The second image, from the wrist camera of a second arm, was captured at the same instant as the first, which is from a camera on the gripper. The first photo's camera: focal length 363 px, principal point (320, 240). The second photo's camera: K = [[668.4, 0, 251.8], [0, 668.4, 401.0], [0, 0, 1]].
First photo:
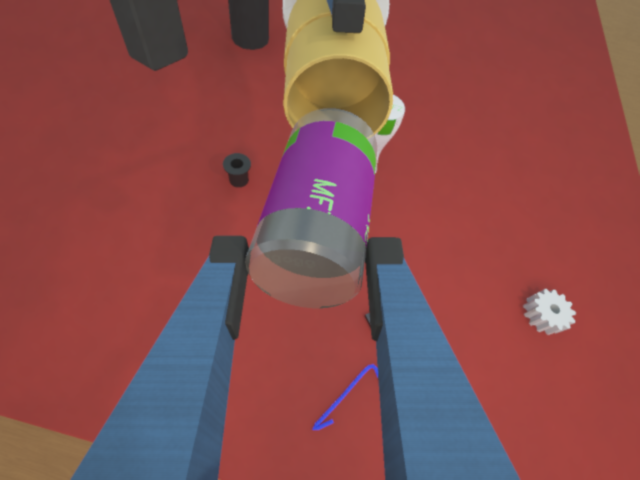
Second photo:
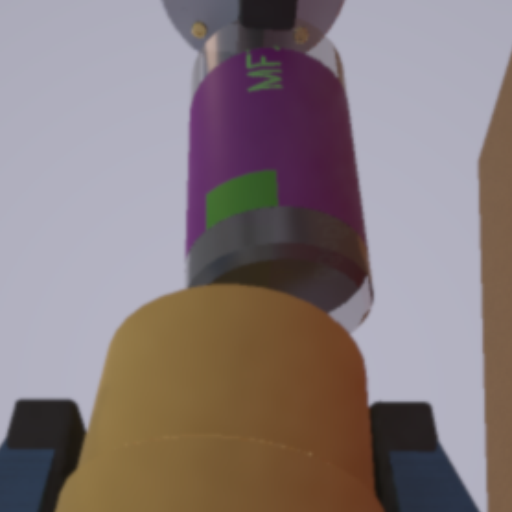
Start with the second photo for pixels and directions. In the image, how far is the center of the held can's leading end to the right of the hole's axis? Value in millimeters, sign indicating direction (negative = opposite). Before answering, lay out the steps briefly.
Leading end at (279, 314), hole at (236, 379)
Gap along the axis ≈ 15.9 mm
Pushed straight in, it lands at (276, 376)
Its miss has a component of 39.7 px to the right
Scale that way ≈ 5.43 px/mm
Offset = 39.7 / 5.43 = 7.3 mm
So: 7.3
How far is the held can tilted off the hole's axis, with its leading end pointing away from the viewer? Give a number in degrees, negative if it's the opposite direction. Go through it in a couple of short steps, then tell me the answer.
Leading end at (279, 314)
50 mm back along its center line: (270, 138)
If it were straight, that would be at (285, 169)
The difference has a component of 31.9 px toward the viewer
At about 3.81 px/mm, that's 31.9 / 3.81 = 8.4 mm
Its rear end leans asin(8.4 / 50) = 10° that way, so its leading end points away from the viewer
So: 10
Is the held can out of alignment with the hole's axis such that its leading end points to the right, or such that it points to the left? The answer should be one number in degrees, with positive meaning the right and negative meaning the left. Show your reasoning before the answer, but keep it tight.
Leading end at (279, 314)
50 mm back along its center line: (270, 138)
If it were straight, that would be at (285, 169)
The difference has a component of 17.8 px to the left
At about 4.2 px/mm, that's 17.8 / 4.2 = 4.2 mm
Its rear end leans asin(4.2 / 50) = 5° that way, so its leading end points to the right
So: 5
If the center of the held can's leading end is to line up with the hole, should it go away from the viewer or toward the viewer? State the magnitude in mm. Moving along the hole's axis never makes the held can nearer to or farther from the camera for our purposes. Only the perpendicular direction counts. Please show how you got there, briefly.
The second photo: leading end at (279, 314), hole at (236, 379)
The first photo: leading end at (333, 145), hole at (338, 107)
Let g be the gap along the axis, d the offset away from the second photo's camera, and s the offset to the right in the second photo
s ≈ 7.3 mm
In the second photo it looks 13.6 mm out along the axis: 0.77 g - 0.64 d + 0.02 s = 13.6
In the first photo it looks -2.5 mm across the axis (right is positive): 0.99 d - 0.1 s = -2.5
Solving: g = 16.0 mm, d = -1.8 mm
So: away, 1.8 mm
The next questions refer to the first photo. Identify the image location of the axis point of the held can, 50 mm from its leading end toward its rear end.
(312, 234)
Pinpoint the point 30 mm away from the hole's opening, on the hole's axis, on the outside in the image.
(340, 156)
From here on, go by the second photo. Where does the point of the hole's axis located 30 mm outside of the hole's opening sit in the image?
(246, 271)
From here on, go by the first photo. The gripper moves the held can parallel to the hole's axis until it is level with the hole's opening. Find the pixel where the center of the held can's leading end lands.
(333, 120)
